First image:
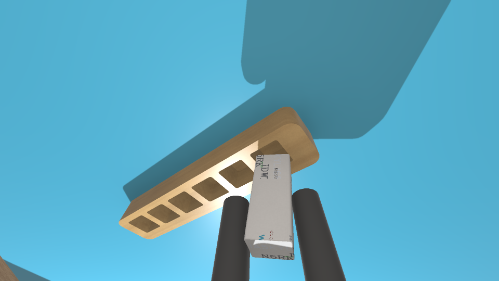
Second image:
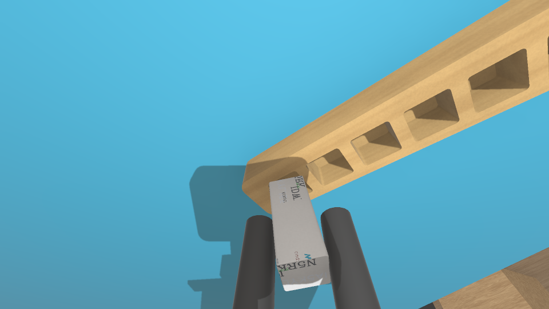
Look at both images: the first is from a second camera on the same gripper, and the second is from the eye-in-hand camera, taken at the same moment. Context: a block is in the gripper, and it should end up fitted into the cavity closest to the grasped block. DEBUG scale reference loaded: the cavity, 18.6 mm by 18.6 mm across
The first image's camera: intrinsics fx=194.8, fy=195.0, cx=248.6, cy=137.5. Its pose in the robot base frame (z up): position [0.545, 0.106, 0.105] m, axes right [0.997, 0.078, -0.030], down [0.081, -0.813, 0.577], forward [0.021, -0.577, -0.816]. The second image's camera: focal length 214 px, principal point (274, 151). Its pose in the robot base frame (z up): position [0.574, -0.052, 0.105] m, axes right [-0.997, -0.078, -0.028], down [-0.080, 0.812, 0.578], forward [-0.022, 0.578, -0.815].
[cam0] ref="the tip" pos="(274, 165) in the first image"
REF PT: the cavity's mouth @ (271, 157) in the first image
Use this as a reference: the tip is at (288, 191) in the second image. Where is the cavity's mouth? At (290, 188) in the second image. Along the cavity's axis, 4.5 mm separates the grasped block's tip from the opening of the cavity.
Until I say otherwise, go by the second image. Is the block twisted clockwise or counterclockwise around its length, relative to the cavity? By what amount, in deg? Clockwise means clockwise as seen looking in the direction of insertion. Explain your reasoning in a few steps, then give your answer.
Across its tip, its midline runs from (271, 194) to (304, 188)
Matched to the cavity, that would run from (274, 199) to (302, 182)
So it's rolled about 26° clockwise
=> Clockwise, 26°

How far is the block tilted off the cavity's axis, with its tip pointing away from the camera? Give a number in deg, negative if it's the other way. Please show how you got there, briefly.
If it were straight, the block would be seen about 46° from end-on
It's seen about 42° from end-on
Its tail end leans 46 - 42 = 4° towards the camera, so its tip points away from the camera
=> 4

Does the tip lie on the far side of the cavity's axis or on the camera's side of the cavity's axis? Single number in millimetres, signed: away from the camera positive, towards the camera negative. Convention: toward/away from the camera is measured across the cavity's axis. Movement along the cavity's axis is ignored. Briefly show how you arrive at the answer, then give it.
The second image: tip at (288, 191), cavity at (290, 188)
The first image: tip at (274, 165), cavity at (271, 157)
Let g be the gap along the axis, d the offset away from the second image's camera, and s the offset to the right in the second image
s ≈ -1.3 mm
In the second image it looks 1.7 mm out along the axis: 0.71 g + 0.71 d + 0.01 s = 1.7
In the first image it looks 4.6 mm out along the axis: 0.66 g - 0.75 d - 0.05 s = 4.6
Solving: g = 4.5 mm, d = -2.1 mm
=> -2.1

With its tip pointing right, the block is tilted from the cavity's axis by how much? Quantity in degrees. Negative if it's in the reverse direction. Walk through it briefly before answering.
Tip at (288, 191)
30 mm back along its center line: (298, 239)
If it were straight, that would be at (290, 243)
The difference has a component of 8.1 px right
At about 2.41 px/mm, that's 8.1 / 2.41 = 3.4 mm
Its tail end leans asin(3.4 / 30) = 7° that way, so its tip points left
=> -7
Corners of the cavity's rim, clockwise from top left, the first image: (249, 154), (276, 139), (293, 160), (267, 173)
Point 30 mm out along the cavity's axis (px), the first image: (275, 201)
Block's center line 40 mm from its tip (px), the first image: (270, 238)
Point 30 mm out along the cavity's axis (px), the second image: (292, 236)
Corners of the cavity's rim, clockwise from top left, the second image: (267, 185), (295, 170), (313, 191), (286, 203)
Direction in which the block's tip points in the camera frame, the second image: [-0.08, -0.50, 0.86]
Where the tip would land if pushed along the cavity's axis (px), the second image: (288, 185)
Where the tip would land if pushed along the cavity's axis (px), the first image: (273, 160)
